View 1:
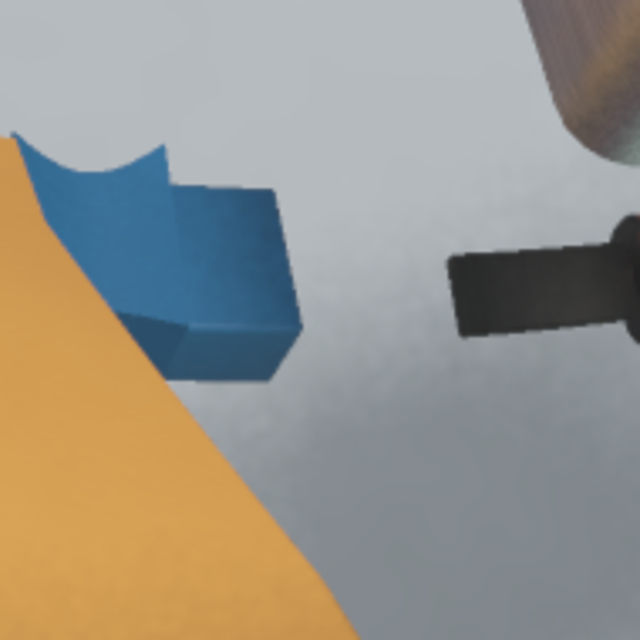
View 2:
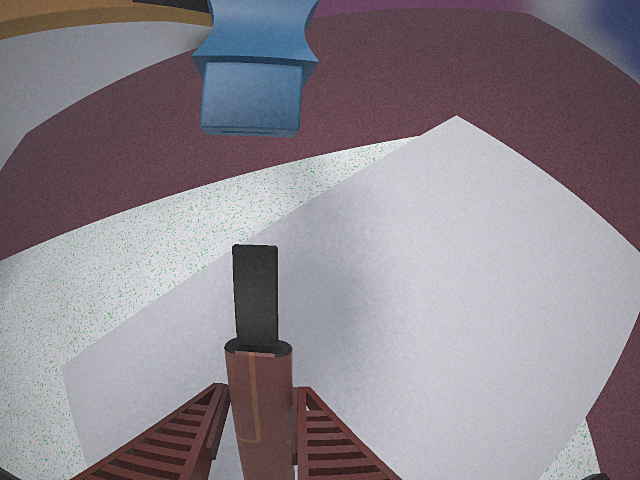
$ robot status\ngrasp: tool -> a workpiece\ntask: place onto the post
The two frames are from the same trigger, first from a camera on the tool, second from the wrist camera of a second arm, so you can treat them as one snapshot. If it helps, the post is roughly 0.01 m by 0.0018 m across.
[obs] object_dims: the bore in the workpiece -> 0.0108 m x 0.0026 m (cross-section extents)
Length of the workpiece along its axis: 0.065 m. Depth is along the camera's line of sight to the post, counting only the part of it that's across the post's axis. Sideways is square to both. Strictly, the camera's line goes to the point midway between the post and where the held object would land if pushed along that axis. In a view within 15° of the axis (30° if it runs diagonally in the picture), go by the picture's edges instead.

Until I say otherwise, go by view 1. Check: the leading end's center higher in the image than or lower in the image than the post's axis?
higher
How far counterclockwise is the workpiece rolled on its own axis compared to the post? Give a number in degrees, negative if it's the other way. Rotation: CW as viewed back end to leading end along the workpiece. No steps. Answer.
13.6
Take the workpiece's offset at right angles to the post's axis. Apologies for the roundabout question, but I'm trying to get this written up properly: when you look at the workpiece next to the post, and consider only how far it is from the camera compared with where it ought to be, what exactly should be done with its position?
Move it farther from the camera
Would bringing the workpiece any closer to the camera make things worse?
Yes
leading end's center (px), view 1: (273,284)
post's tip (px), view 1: (453,296)
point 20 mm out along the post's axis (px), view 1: (284,302)
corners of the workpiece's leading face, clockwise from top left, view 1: (275,186), (304,330), (269,384), (245,244)
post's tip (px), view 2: (254,245)
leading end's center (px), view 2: (249,132)
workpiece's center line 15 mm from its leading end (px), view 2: (255,61)
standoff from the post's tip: 23 mm
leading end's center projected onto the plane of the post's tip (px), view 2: (248,250)
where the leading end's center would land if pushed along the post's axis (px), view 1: (475,277)
